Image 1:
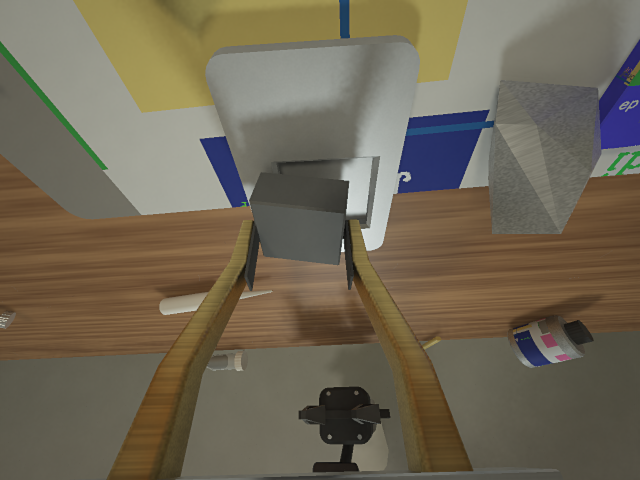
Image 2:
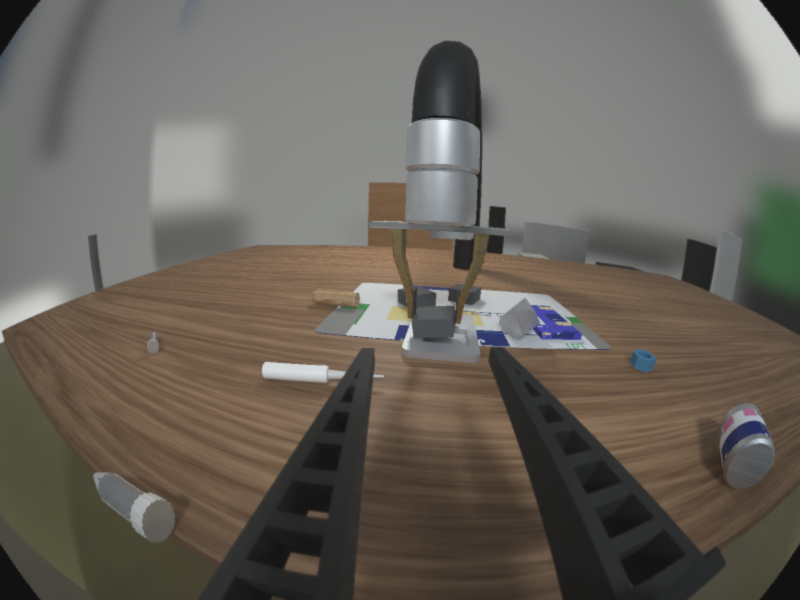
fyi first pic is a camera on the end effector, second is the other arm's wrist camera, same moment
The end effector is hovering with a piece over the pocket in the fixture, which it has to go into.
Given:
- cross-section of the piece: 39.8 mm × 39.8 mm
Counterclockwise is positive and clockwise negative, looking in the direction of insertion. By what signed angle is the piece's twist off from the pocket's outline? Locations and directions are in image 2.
-3.8°
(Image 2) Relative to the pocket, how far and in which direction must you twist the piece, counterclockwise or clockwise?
Twist it 3.8° counterclockwise.
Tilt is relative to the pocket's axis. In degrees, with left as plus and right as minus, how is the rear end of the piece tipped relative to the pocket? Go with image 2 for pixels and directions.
+8.7°
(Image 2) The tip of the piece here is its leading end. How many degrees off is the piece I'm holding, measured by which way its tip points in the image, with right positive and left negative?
8.7°
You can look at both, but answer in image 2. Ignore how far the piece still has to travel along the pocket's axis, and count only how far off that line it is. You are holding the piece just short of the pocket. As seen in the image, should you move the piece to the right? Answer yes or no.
Yes
